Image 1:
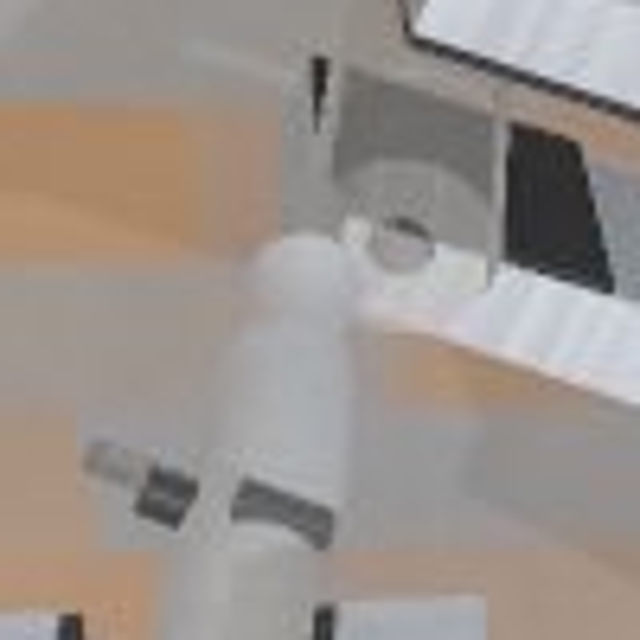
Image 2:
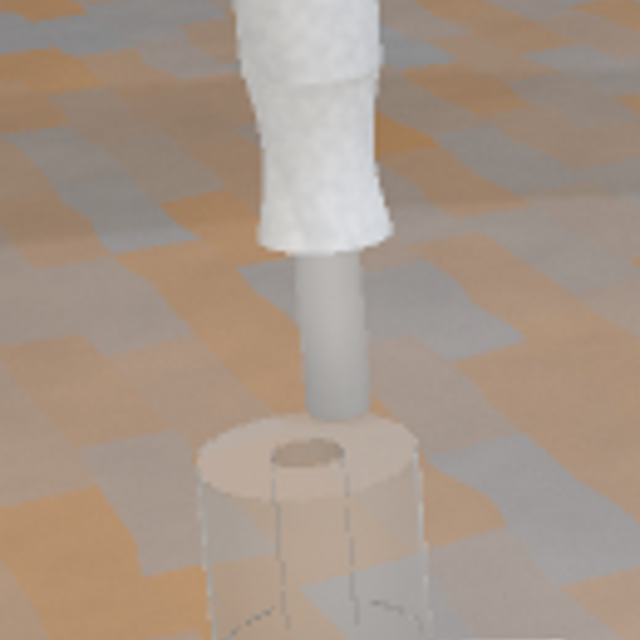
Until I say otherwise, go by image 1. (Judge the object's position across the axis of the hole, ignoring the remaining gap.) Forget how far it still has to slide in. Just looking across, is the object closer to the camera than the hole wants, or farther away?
closer
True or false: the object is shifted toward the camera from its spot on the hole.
True
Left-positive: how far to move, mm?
-6 mm
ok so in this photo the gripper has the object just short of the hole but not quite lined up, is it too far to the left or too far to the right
too far to the left
